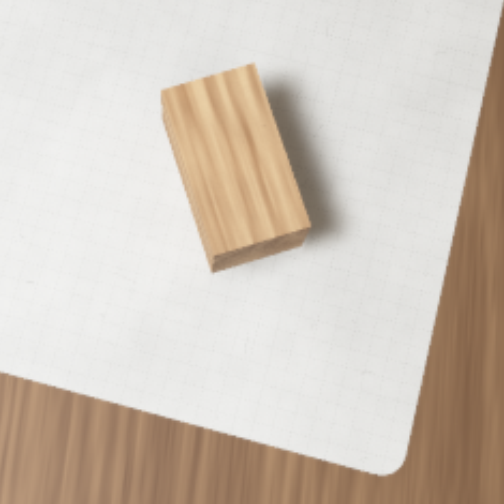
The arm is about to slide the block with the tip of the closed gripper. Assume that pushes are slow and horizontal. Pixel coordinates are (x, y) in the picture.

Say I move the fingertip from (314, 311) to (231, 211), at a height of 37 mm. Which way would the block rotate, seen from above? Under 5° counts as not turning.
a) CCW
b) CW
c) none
b
